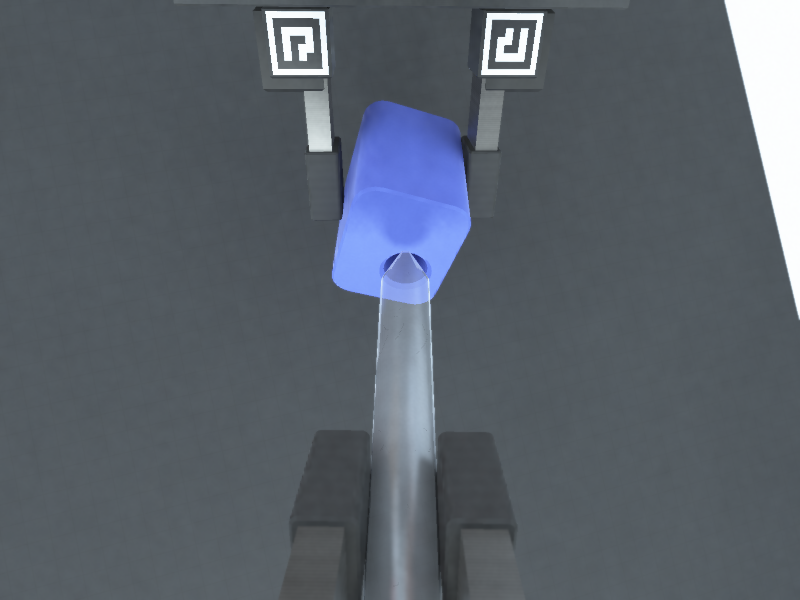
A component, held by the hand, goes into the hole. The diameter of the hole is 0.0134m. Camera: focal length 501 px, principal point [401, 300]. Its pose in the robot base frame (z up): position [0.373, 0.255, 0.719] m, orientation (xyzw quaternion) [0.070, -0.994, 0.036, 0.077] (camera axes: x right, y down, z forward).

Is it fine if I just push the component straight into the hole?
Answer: Not yet. Swing the component's rear end 2° farther from the camera, pivoting on its leading end. Shift the component 13.4 mm farther from the camera. Then guide it straight in.
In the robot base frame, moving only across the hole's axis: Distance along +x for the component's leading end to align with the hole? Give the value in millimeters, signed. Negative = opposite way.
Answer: -2.8
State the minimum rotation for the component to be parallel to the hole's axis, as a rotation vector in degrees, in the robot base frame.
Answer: [-2, 0, 0]
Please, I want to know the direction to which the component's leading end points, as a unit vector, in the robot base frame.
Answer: [-0.01, -0.77, -0.63]
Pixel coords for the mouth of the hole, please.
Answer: [405, 271]
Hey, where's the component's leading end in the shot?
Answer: [405, 254]
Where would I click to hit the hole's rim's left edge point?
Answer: [383, 271]
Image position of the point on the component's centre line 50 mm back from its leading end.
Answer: [404, 414]
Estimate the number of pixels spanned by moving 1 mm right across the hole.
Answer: 3.3
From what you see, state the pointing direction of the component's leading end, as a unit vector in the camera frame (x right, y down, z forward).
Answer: [0.01, -0.73, 0.69]
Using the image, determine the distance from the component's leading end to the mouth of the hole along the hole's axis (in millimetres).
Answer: 6.7 mm
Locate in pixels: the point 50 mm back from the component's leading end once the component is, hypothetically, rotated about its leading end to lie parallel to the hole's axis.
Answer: [403, 418]
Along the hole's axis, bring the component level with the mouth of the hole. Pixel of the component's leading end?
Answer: [405, 238]
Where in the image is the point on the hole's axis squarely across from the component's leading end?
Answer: [405, 287]
